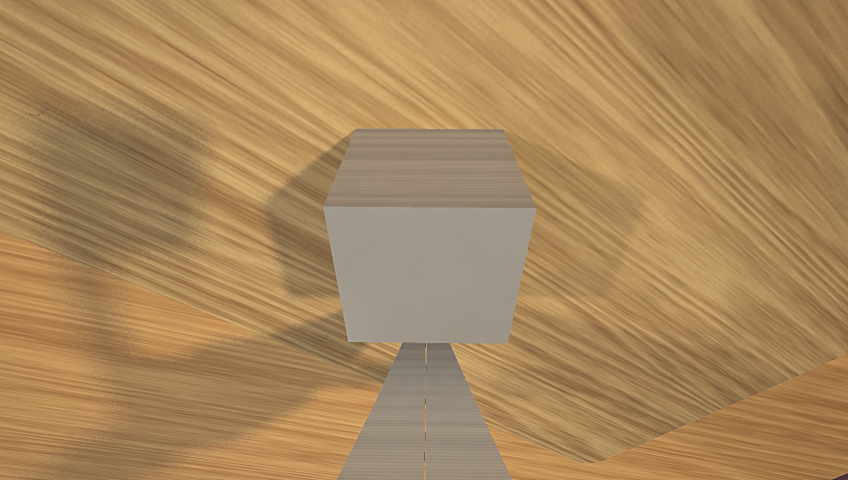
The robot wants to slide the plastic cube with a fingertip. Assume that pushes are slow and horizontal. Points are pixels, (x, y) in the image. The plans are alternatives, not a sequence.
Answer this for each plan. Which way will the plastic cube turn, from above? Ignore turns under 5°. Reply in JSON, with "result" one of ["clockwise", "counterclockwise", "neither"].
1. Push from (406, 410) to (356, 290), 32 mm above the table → {"result": "clockwise"}
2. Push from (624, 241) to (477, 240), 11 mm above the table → {"result": "clockwise"}
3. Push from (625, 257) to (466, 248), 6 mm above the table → {"result": "clockwise"}
